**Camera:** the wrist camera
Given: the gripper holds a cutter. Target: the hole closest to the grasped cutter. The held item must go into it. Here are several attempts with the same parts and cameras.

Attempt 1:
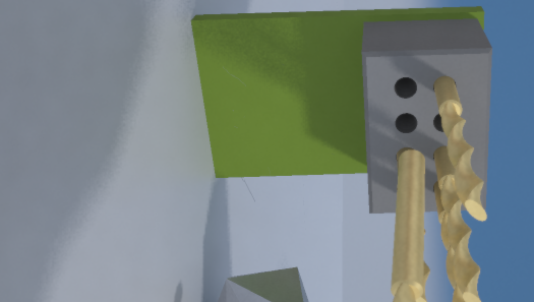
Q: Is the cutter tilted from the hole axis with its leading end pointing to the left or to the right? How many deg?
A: right, 5 degrees
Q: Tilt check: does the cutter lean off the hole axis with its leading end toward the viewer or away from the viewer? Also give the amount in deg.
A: toward, 11 degrees

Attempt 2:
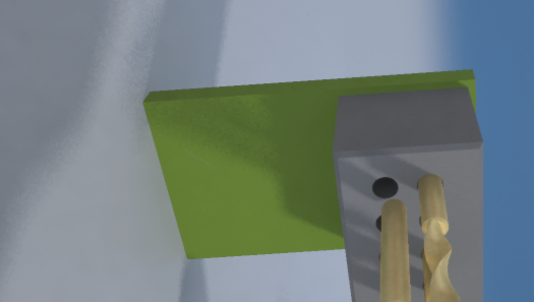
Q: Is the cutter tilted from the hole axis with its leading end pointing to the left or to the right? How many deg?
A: right, 1 degree
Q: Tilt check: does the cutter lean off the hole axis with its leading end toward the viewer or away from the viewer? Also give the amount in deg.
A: away, 6 degrees

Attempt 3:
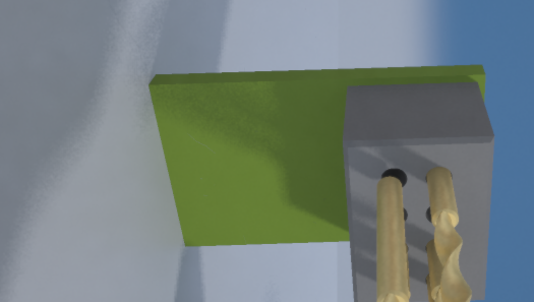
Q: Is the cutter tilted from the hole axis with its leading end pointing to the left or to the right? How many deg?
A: 0 degrees
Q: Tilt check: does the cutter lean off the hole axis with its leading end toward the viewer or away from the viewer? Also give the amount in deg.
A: 0 degrees

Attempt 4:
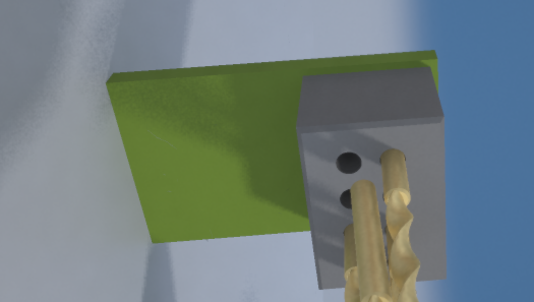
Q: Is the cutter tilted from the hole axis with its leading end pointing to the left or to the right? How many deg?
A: left, 2 degrees
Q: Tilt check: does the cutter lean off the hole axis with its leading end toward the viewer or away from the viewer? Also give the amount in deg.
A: 0 degrees

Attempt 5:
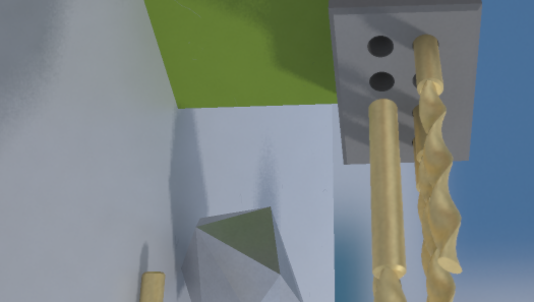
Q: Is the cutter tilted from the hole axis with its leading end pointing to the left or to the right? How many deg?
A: left, 1 degree
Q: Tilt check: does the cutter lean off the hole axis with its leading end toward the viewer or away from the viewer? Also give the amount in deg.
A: toward, 9 degrees
